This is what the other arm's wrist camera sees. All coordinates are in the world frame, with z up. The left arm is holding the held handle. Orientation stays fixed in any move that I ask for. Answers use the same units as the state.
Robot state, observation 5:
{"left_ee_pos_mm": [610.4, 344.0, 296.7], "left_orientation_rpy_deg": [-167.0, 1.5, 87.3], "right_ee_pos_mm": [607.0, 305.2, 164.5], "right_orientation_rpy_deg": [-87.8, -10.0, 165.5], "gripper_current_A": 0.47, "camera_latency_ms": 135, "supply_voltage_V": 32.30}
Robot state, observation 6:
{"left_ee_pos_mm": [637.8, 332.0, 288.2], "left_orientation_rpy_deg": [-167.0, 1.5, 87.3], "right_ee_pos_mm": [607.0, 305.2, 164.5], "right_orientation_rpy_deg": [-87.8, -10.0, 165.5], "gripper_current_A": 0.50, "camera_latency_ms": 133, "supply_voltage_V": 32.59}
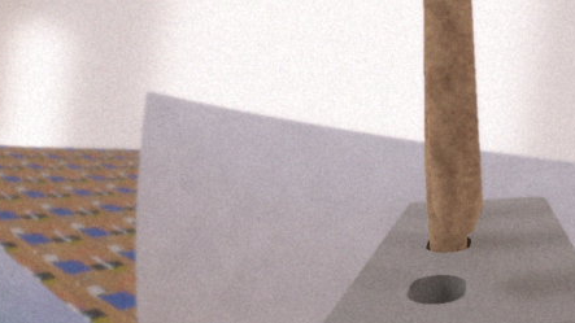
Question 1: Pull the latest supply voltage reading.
32.59 V
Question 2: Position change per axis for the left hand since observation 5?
[27.4, -12.0, -8.5]
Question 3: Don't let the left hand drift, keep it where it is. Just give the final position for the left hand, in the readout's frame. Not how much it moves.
[637.8, 332.0, 288.2]
